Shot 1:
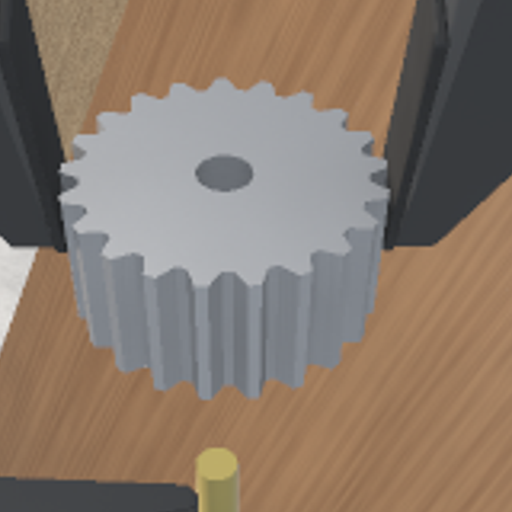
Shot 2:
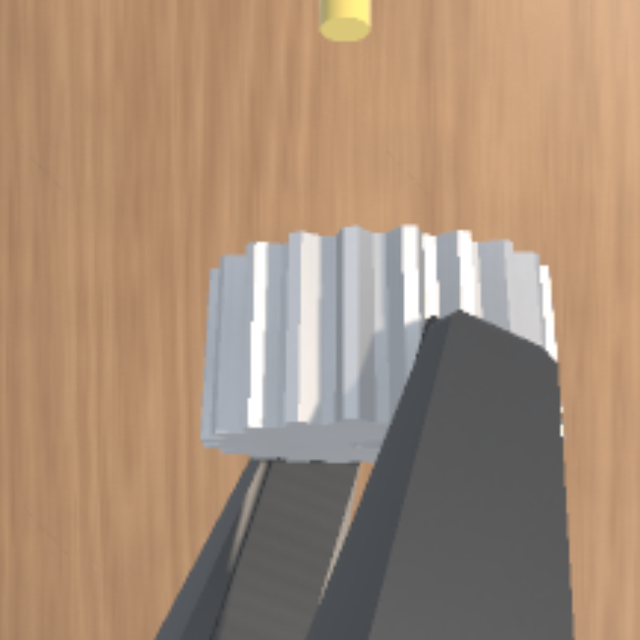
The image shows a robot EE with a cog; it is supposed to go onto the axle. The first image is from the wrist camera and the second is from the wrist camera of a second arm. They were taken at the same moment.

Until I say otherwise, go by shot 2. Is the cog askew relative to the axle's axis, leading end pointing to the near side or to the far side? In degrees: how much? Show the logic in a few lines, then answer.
If it were straight, the cog would be seen about 74° from end-on
It's seen about 74° from end-on
Its back end leans 74 - 74 = 0°
Answer: 0°
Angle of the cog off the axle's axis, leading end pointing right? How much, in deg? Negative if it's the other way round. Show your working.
Leading end at x=378, y=279
10 mm back along its center line: x=380, y=370
If it were straight, that would be at x=379, y=370
The difference has a component of 0.1 px right
At about 9.28 px/mm, that's 0.1 / 9.28 = 0.0 mm
Its back end leans asin(0.0 / 10) = 0° that way
Answer: 0
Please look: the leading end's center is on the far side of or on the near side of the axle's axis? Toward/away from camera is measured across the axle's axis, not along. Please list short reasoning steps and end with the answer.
Shot 2: leading end at x=378, y=279, axle at x=345, y=29
Shot 1: leading end at x=226, y=288, axle at x=216, y=463
Let g be the gap along the axis, d the offset away from shot 2's camera, and s the offset to the right in shot 2
s ≈ 3.7 mm
In shot 2 it looks 27.9 mm out along the axis: 0.86 g + 0.5 d - 0.01 s = 27.9
In shot 1 it looks 1.7 mm across the axis (right is positive): 0.93 d - 0.35 s = 1.7
Solving: g = 30.6 mm, d = 3.2 mm
Answer: Far side
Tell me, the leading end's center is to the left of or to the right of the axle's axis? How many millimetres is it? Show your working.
Leading end at x=378, y=279, axle at x=345, y=29
Gap along the axis ≈ 30.4 mm
Pushed straight on, it lands at x=375, y=42
Its miss has a component of 29.9 px right
Scale that way ≈ 8.09 px/mm
Offset = 29.9 / 8.09 = 3.7 mm
Answer: Right, 3.7 mm
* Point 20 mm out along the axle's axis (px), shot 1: x=214, y=371
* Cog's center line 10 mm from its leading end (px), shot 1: x=225, y=226
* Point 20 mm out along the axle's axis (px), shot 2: x=345, y=182
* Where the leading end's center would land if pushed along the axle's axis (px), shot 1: x=227, y=438
